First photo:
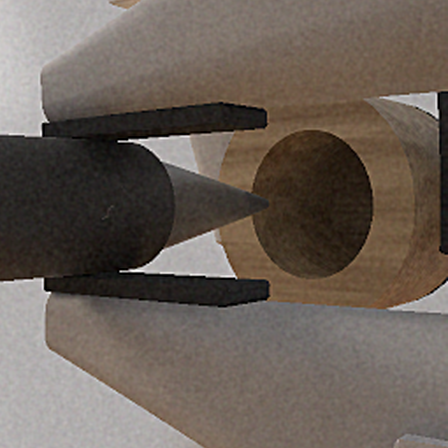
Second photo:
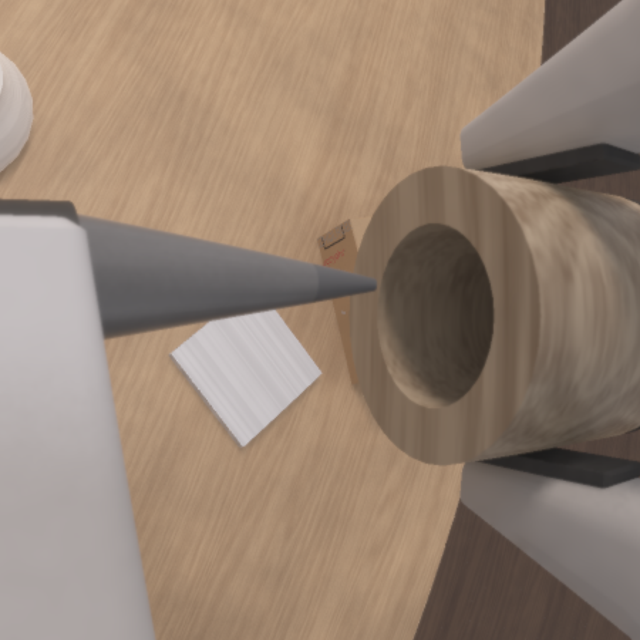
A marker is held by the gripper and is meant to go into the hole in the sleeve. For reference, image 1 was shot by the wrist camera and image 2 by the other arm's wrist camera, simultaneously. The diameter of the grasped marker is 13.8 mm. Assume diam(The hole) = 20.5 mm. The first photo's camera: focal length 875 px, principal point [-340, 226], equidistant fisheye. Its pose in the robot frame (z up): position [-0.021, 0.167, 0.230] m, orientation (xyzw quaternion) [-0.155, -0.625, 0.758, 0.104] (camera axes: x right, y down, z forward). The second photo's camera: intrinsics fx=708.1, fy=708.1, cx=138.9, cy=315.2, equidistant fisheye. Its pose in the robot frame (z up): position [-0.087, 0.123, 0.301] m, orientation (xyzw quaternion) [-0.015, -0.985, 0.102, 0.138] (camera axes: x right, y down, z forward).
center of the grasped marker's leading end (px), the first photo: [265, 203]
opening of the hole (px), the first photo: [310, 204]
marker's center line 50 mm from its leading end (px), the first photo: [12, 207]
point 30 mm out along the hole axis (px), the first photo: [199, 206]
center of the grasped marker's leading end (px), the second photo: [373, 284]
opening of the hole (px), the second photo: [430, 315]
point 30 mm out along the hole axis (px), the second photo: [177, 315]
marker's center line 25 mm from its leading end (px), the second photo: [146, 280]
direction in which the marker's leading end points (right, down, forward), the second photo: [0.96, 0.00, 0.28]
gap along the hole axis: 8 mm
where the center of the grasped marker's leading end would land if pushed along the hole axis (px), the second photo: [430, 286]
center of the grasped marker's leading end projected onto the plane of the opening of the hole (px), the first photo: [290, 203]

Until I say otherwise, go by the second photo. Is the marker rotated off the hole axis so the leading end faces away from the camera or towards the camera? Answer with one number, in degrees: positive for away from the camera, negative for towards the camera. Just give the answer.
0

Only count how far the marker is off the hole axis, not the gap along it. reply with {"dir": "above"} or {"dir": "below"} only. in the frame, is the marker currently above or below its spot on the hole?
{"dir": "above"}

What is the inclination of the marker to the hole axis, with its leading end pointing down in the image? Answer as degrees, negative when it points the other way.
0
